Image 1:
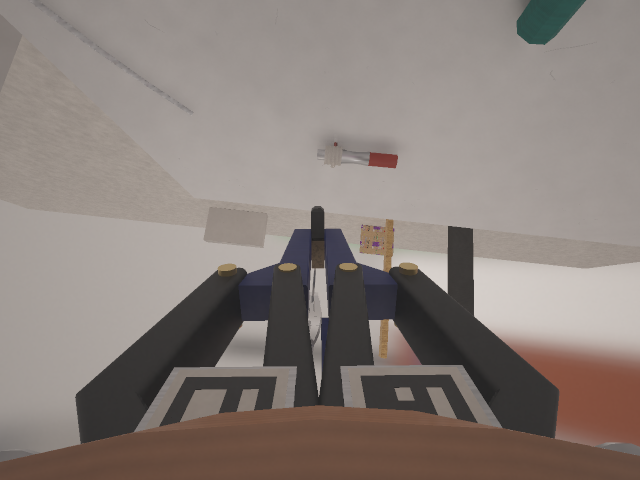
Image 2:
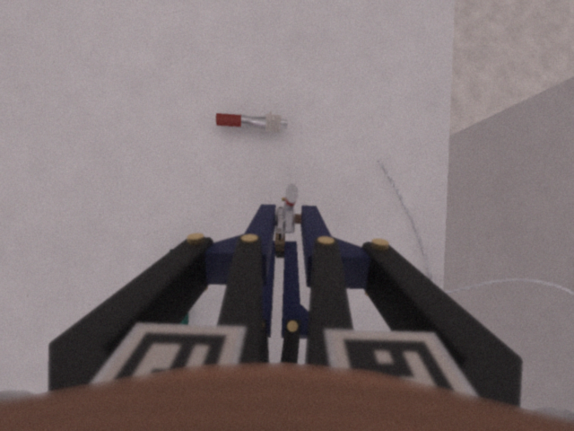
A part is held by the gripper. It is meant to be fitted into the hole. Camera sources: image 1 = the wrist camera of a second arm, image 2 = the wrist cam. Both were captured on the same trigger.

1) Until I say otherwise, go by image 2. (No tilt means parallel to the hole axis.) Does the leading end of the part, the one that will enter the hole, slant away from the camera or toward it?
away
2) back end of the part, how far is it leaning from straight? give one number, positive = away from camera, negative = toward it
-8°
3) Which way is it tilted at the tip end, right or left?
left
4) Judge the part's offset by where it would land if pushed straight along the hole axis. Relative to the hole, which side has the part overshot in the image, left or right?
Right
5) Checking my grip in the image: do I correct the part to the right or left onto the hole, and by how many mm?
Left, 1 mm
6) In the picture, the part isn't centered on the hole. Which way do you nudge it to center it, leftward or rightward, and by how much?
Leftward, 1 mm
